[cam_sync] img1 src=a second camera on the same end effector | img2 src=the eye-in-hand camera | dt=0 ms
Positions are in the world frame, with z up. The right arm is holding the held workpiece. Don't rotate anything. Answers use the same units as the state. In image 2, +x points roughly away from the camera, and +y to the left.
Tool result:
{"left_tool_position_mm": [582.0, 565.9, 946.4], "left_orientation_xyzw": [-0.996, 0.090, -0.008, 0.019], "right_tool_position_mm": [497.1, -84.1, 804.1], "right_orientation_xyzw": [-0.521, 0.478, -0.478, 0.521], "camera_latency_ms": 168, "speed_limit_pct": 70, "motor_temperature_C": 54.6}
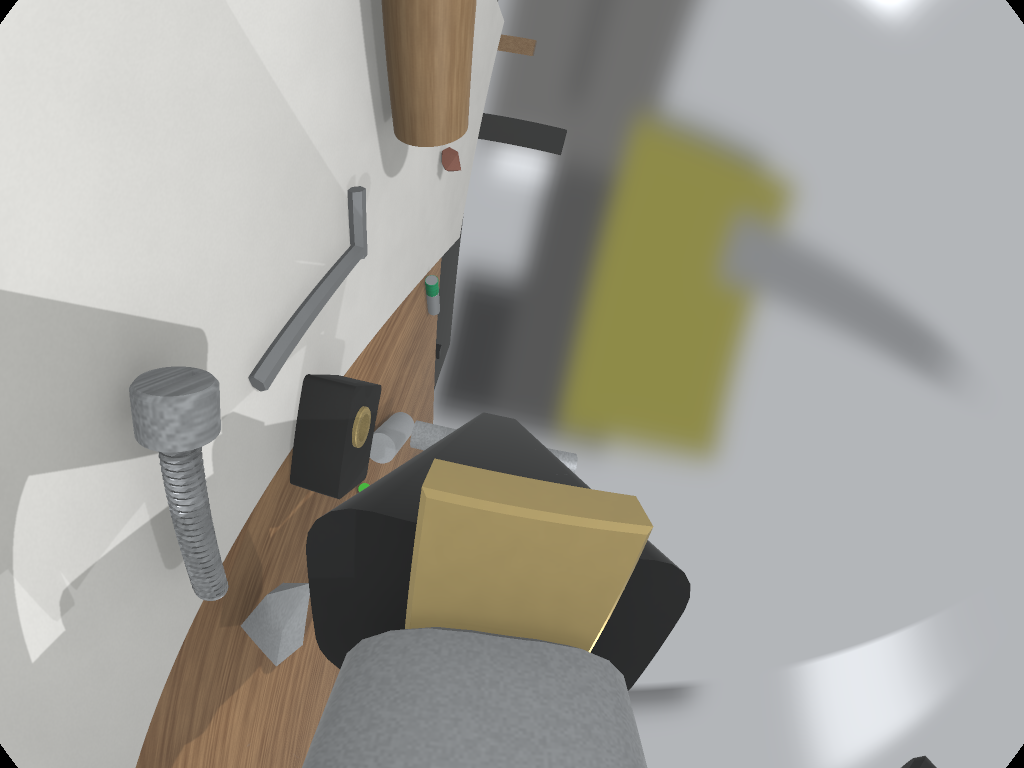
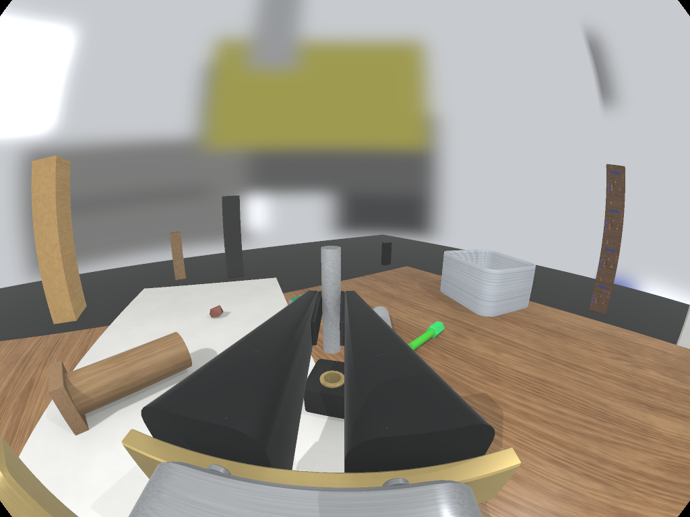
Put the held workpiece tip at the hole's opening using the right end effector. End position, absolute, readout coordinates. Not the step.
[491.6, -84.7, 784.9]
